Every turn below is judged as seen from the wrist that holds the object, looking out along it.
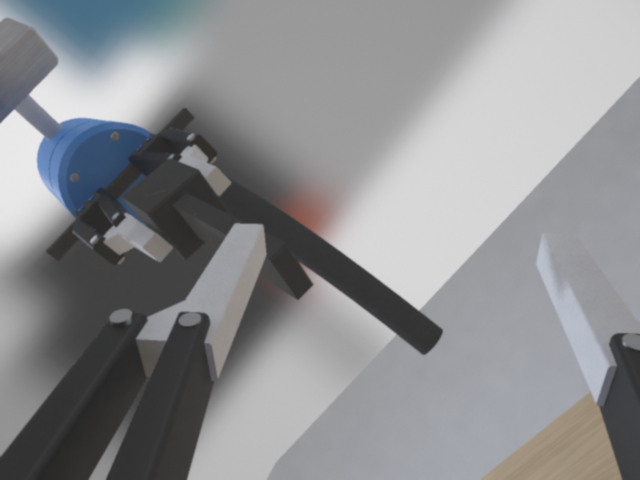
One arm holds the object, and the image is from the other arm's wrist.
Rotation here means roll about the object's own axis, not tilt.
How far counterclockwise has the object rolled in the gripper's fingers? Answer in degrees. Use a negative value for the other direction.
8
